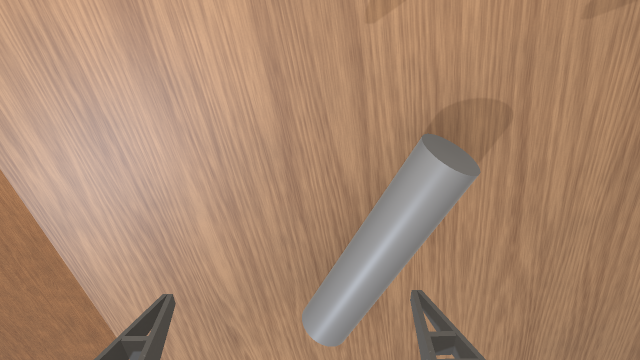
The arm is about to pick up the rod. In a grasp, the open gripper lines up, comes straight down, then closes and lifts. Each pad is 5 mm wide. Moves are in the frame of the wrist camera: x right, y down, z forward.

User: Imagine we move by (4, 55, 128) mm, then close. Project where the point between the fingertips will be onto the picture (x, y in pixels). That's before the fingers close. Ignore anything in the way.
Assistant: (312, 329)

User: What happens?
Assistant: It slips out as the fingers close.
